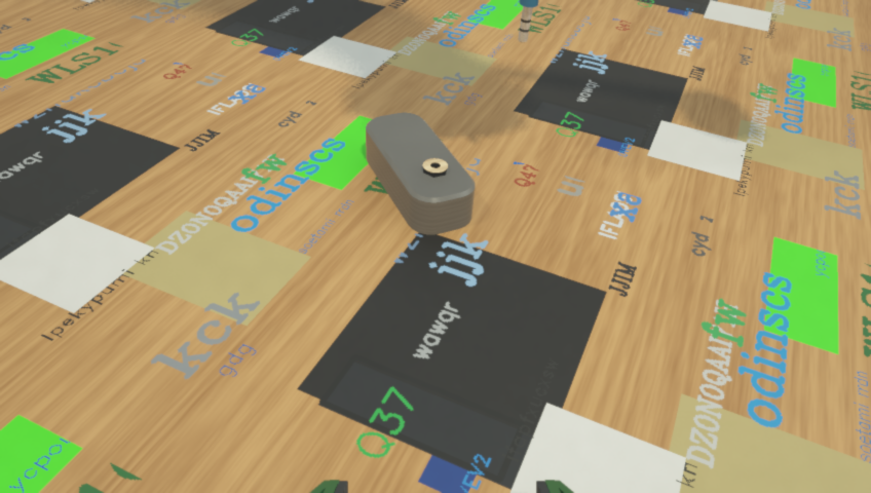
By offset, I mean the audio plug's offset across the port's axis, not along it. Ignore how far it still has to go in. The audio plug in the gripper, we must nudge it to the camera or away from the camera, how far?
To the camera, 23.0 mm.
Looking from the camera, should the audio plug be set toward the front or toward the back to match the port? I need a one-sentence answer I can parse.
It should be set toward the front.
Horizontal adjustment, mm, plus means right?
-27.2 mm
